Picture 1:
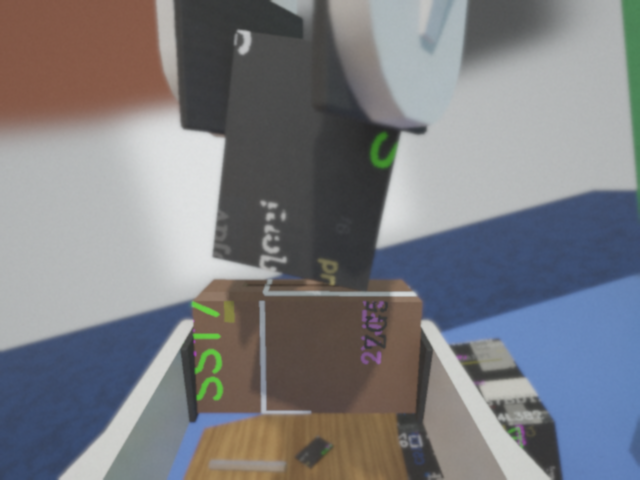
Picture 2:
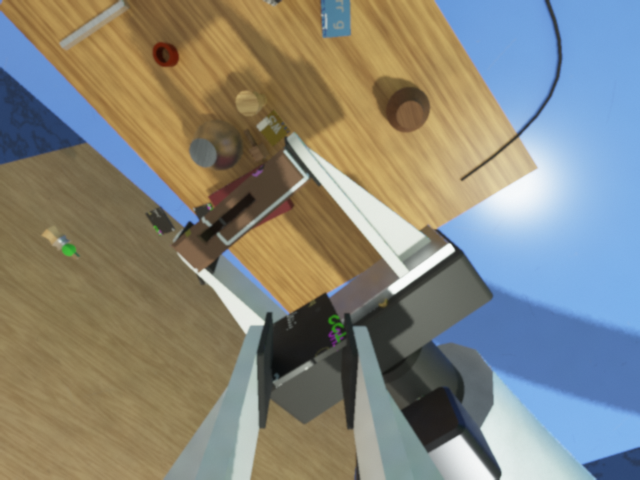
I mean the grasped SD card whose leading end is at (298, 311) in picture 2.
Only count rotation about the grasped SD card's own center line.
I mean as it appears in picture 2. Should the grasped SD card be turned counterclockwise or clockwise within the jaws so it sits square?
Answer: clockwise
